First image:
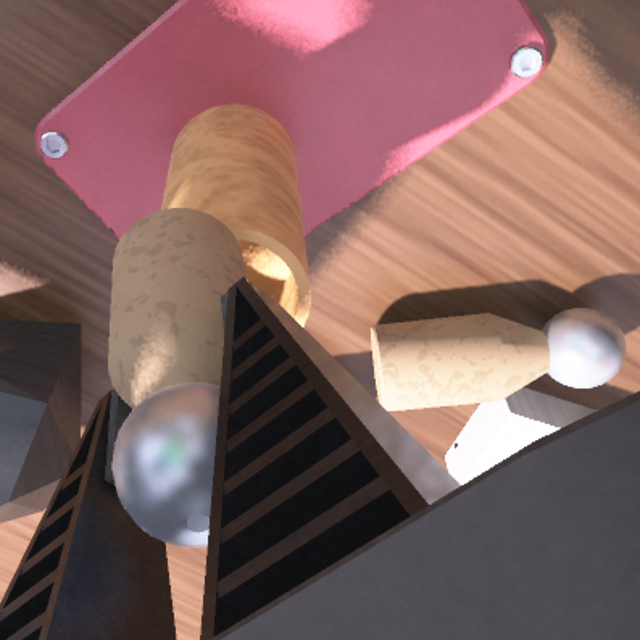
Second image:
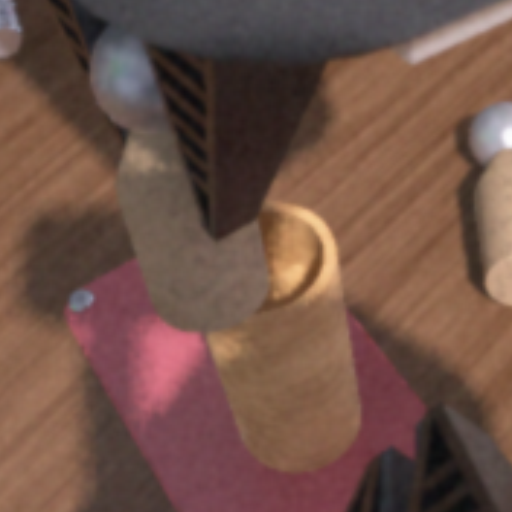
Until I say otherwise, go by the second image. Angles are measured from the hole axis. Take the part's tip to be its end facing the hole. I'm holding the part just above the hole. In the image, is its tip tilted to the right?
No
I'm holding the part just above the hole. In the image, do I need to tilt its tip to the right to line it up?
Yes
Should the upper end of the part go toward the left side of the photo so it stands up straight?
Yes
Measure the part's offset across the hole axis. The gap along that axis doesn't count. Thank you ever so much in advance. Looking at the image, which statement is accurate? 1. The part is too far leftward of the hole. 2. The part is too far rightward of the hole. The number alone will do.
1
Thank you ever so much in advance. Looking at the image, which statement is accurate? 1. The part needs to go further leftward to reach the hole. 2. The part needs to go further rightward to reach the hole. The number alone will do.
2
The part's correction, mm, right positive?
9.6 mm
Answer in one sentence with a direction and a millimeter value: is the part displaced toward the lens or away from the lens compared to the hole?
It is displaced 4.5 mm toward the lens.
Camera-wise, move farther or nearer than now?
Farther
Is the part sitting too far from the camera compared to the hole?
No
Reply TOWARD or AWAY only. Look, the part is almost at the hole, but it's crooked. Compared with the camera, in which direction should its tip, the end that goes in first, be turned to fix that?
AWAY
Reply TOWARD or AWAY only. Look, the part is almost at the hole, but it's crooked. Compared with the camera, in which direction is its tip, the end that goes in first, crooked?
TOWARD
